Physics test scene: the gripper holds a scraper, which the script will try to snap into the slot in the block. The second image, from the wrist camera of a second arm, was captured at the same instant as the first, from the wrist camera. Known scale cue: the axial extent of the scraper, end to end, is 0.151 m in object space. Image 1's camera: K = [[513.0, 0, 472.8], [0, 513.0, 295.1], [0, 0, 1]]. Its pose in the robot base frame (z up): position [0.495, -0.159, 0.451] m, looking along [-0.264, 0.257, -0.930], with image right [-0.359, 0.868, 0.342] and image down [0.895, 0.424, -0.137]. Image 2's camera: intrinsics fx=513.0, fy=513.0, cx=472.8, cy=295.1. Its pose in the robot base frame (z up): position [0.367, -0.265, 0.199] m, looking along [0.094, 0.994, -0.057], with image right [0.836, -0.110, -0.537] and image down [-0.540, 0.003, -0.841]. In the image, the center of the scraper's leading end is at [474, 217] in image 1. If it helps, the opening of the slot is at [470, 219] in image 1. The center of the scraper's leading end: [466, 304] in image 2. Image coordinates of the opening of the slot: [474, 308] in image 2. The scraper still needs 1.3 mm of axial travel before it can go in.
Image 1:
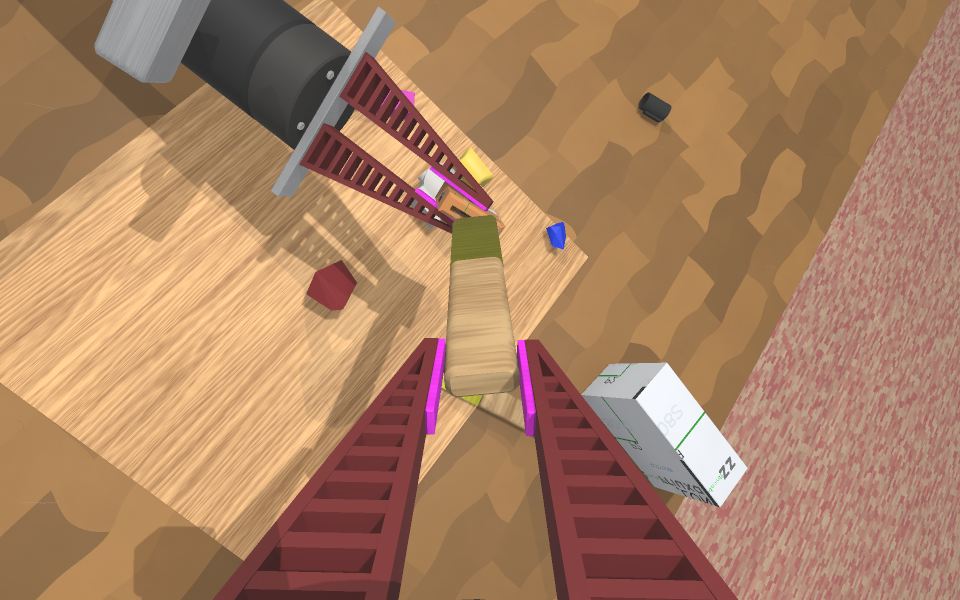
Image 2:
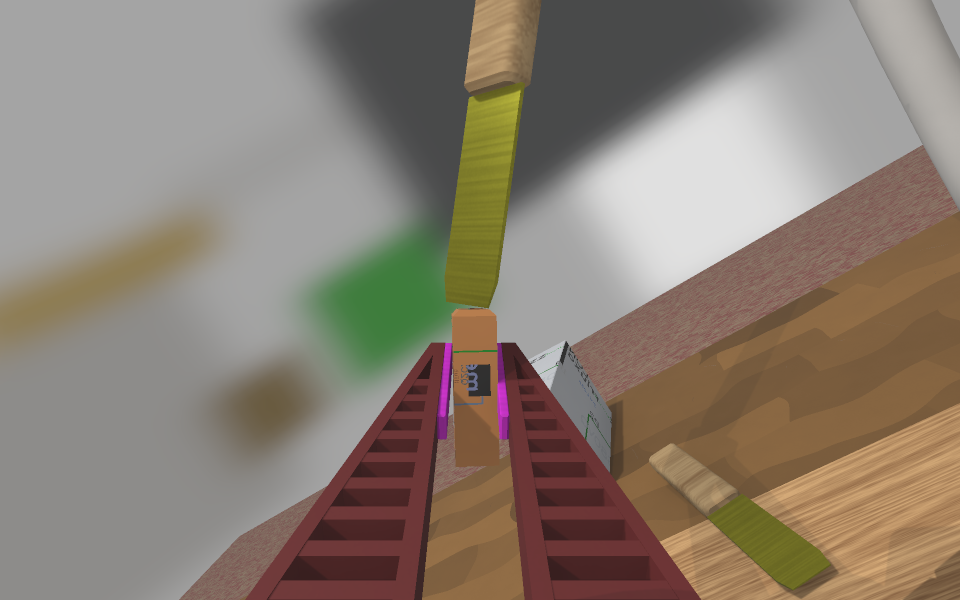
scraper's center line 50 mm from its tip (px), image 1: [475, 252]
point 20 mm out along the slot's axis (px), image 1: [474, 227]
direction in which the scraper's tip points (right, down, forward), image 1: [-0.01, -0.47, 0.88]
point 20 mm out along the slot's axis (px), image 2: [472, 245]
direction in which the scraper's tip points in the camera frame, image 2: [-0.13, 0.99, 0.00]
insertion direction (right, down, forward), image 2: [0.02, 1.00, -0.01]
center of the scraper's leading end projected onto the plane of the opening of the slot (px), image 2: [466, 309]
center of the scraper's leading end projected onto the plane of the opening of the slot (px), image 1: [474, 216]
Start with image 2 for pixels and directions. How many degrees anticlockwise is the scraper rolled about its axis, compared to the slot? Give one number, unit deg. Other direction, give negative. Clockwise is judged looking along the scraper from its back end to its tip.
39
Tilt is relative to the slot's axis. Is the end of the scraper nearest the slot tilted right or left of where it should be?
left
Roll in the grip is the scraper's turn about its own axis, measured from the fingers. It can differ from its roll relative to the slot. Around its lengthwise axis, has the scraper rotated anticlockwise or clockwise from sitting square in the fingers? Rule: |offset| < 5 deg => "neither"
anticlockwise
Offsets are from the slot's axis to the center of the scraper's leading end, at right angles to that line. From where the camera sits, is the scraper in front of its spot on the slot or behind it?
behind
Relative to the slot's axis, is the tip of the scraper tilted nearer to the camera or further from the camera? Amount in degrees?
further, 1 deg
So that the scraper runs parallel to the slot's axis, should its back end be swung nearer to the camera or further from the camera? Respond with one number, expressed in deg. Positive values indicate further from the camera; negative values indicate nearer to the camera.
1
